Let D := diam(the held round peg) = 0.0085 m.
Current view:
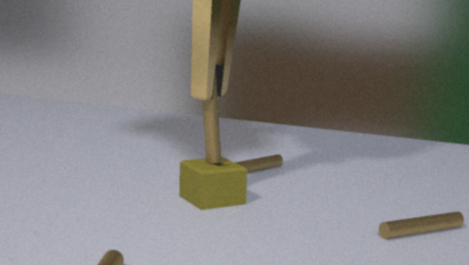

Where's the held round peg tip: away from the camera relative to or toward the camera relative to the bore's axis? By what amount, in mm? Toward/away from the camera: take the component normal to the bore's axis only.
Can't tell exactly from this view: somewhere between 5.0 mm toward and 6.0 mm away. I'd look again from closer, or from another side.

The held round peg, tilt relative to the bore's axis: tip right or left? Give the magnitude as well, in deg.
right, 5°

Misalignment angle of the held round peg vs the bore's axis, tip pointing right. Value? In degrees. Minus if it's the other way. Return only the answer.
+5
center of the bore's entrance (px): (221, 164)
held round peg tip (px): (213, 161)
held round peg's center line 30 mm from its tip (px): (210, 106)
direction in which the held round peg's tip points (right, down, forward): [0.04, 0.96, 0.28]
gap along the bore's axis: 0.6 mm
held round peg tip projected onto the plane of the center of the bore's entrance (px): (213, 163)
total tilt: 7°
